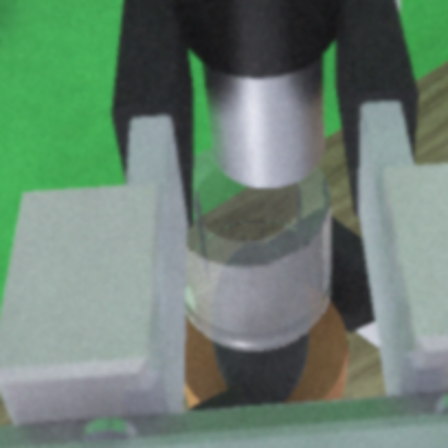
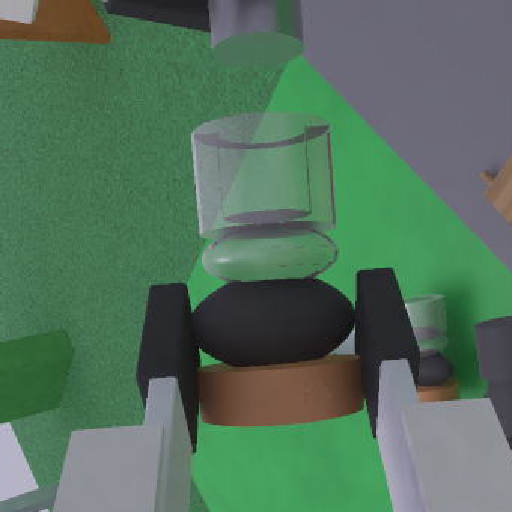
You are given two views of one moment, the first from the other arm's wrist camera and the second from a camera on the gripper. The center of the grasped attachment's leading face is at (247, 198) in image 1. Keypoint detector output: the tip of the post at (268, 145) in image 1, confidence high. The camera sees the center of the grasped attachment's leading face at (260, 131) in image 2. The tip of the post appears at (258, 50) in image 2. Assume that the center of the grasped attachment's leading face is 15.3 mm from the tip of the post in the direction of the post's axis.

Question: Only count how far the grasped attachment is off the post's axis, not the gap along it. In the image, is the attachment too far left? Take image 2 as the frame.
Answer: Yes

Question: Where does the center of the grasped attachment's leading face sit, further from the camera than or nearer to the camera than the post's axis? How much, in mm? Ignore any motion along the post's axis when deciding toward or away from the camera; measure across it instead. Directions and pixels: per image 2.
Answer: Further, 4.6 mm

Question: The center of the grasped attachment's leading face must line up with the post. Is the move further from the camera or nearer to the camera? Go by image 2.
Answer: Nearer

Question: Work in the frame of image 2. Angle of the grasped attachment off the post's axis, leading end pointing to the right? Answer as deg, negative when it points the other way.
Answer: -1

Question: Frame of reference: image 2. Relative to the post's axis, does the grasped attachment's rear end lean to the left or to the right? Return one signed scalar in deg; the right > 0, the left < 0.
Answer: +1
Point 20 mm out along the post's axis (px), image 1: (273, 218)
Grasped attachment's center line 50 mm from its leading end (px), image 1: (262, 342)
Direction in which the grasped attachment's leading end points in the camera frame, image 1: [-0.02, -0.67, -0.74]
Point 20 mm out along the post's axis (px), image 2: (265, 149)
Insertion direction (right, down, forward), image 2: [-0.06, -0.99, -0.12]
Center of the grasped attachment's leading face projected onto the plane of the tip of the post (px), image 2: (255, 59)
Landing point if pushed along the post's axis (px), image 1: (242, 141)
